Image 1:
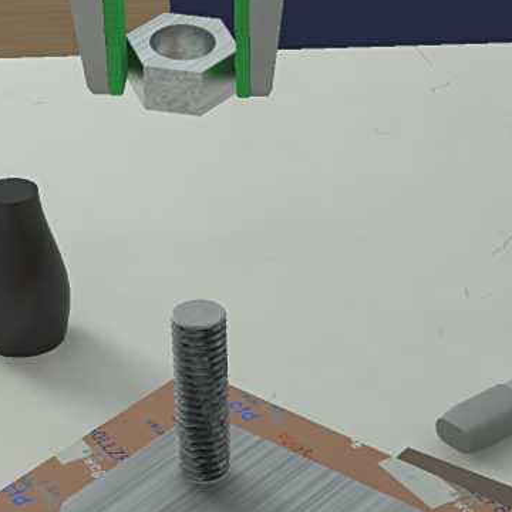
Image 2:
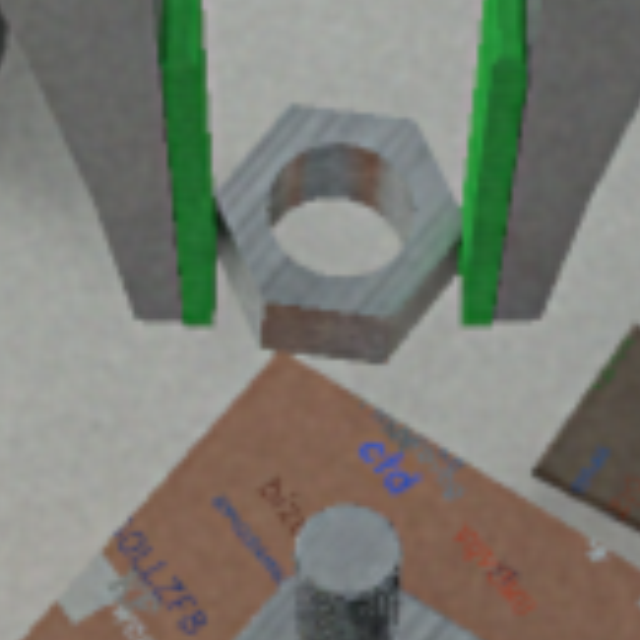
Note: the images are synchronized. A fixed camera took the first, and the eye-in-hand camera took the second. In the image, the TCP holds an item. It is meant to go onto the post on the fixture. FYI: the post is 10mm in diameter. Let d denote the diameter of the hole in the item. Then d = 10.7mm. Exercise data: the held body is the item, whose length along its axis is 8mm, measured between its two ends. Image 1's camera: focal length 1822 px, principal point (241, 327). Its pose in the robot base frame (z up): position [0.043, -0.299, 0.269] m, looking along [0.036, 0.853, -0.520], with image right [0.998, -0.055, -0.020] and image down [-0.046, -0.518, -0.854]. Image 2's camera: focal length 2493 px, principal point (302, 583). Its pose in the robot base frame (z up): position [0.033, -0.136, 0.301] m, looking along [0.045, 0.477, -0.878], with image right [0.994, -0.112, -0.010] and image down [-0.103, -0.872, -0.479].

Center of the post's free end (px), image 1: (198, 312)
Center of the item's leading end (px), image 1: (182, 86)
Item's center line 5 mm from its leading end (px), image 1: (182, 60)
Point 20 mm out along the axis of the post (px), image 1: (194, 210)
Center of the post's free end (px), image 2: (348, 549)
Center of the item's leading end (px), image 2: (333, 262)
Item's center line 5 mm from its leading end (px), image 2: (337, 231)
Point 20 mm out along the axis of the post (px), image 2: (349, 430)
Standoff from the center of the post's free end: 42.3 mm
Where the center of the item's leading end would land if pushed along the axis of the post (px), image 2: (333, 540)
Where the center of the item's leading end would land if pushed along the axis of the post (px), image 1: (191, 309)
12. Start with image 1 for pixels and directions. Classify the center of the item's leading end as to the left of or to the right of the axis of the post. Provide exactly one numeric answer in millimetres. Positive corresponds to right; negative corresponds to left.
-1.2
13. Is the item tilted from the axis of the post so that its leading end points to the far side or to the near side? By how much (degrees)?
10° to the far side
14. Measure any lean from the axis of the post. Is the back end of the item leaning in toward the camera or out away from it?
toward
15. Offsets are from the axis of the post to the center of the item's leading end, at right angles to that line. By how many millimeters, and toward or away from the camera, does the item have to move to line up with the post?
1.0 mm toward the camera.
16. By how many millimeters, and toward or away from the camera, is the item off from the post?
1.0 mm away from the camera.
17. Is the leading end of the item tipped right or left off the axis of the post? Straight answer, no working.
Left
